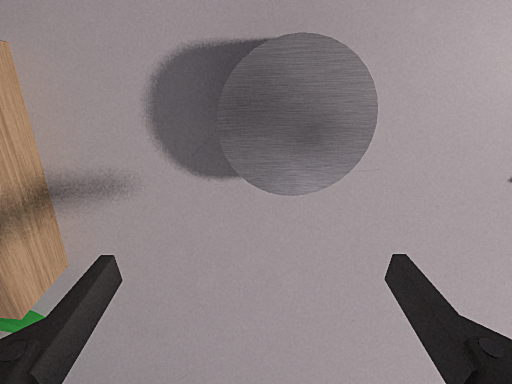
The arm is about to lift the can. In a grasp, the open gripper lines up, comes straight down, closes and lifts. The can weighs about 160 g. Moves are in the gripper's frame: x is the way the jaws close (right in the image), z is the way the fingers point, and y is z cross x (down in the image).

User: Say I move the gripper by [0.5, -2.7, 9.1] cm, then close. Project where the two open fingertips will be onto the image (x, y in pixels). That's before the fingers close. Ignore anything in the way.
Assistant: [183, 129] and [340, 129]

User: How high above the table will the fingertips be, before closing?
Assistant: 1.1 cm

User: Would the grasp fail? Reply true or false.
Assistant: true
